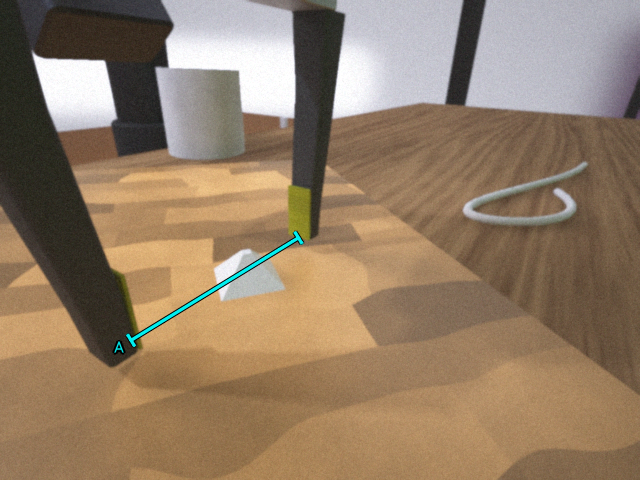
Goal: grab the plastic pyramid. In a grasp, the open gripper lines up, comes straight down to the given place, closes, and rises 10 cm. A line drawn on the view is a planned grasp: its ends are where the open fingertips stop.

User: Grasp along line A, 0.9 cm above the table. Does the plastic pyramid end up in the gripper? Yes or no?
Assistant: No

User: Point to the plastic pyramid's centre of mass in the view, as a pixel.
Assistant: (247, 271)
